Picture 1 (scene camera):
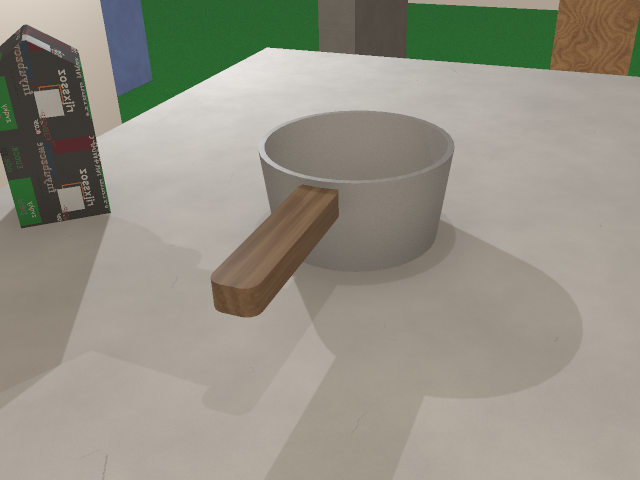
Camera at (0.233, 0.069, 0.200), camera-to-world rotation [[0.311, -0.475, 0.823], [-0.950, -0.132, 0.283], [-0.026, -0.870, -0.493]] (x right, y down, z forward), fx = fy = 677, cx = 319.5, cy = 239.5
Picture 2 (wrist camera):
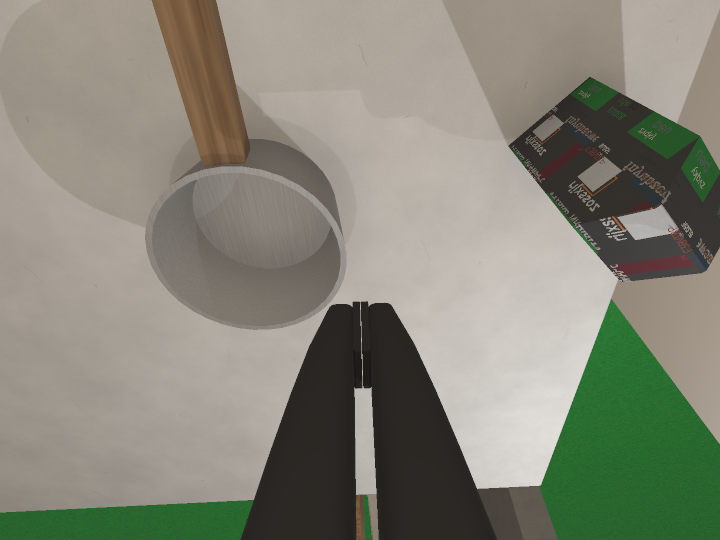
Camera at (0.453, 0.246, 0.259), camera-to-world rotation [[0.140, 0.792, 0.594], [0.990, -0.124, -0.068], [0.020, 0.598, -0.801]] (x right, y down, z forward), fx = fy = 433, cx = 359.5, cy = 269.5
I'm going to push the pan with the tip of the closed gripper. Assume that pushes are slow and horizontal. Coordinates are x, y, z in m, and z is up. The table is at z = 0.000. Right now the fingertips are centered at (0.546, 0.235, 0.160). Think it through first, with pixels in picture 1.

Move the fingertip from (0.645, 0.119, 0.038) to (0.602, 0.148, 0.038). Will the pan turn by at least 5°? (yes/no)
Center of mass: (351, 200)
Path: (453, 142) to (393, 164)
Looking along the push, its line passes 0.003 m left of the center of mass.
That leaves almost no lever to turn it.
Answer: no
